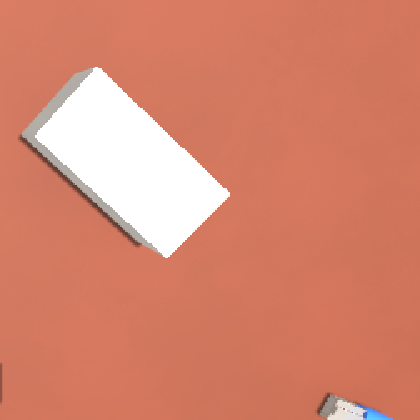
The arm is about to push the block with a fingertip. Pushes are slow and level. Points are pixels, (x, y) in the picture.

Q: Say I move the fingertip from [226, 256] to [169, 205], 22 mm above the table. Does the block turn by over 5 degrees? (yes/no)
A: no
